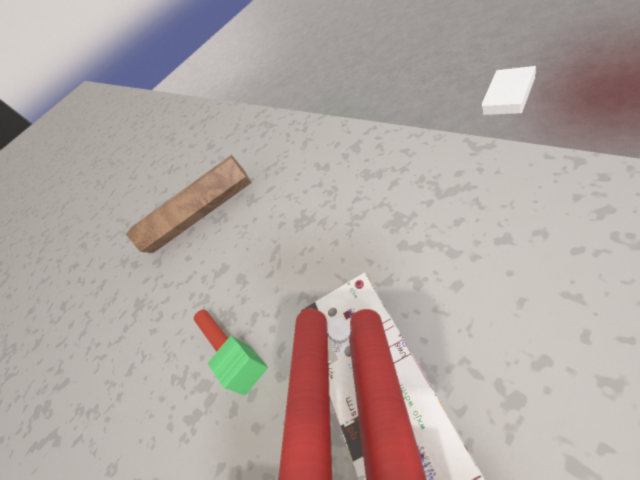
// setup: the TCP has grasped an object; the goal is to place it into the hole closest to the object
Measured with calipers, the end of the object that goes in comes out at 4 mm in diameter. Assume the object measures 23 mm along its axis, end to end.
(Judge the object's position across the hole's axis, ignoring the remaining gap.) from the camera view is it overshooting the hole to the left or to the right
to the left
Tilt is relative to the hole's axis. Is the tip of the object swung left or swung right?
It's swung left.
